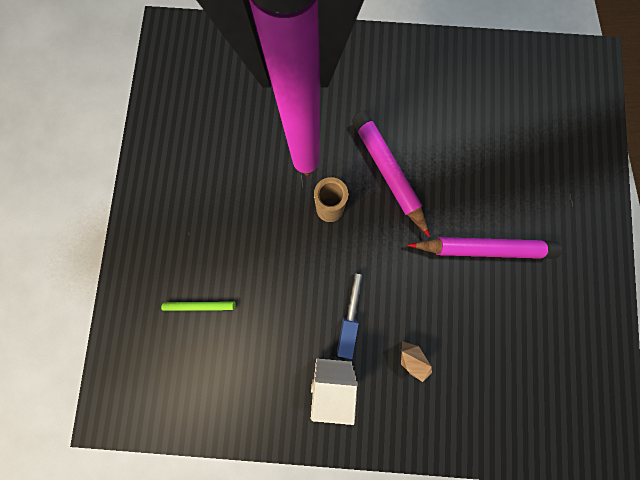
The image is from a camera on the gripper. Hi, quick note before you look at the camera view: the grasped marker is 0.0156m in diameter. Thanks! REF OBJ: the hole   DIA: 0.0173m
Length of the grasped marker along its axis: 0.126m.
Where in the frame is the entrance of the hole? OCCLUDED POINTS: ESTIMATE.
(331, 193)
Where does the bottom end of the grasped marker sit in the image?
(307, 175)
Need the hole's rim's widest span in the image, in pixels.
24
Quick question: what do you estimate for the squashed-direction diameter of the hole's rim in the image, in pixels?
23
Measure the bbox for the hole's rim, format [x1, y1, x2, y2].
[319, 182, 343, 205]
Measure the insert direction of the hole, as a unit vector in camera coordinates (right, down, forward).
[0.00, 0.10, 1.00]
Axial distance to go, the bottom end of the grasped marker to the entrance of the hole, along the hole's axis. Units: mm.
5 mm
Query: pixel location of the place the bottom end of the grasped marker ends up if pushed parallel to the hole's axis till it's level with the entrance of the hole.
(308, 178)
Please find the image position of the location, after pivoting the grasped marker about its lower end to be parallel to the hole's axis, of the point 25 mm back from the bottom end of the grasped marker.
(304, 159)
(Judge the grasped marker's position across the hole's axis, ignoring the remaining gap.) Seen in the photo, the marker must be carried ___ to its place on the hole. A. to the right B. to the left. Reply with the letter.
A
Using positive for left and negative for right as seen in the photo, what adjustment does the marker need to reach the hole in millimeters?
-16 mm
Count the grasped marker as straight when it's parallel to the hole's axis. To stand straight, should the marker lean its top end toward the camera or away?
away
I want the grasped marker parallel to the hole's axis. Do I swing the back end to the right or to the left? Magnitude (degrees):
2° left
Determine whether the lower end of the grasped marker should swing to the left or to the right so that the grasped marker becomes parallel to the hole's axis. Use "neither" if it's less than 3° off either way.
neither
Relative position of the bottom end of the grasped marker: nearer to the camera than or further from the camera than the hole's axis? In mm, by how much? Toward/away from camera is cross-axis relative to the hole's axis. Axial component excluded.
13 mm further
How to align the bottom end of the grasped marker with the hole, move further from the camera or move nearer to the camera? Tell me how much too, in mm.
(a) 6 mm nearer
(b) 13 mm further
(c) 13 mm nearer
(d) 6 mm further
c
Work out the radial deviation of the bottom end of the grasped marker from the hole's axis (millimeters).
20
